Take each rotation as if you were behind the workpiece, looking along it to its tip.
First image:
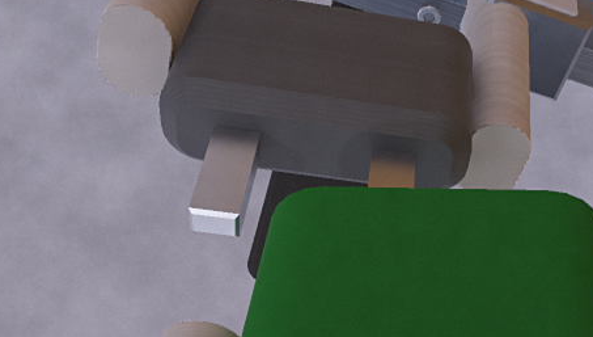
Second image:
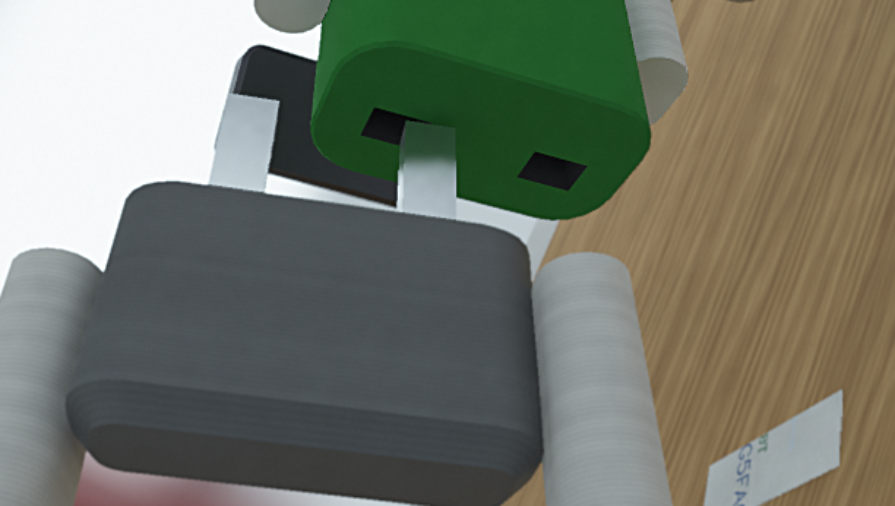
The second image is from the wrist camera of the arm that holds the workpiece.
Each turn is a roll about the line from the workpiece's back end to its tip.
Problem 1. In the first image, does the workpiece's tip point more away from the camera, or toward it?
Toward
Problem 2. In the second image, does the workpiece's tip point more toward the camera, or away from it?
Away
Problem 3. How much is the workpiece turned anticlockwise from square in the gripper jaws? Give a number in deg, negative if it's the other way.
-10
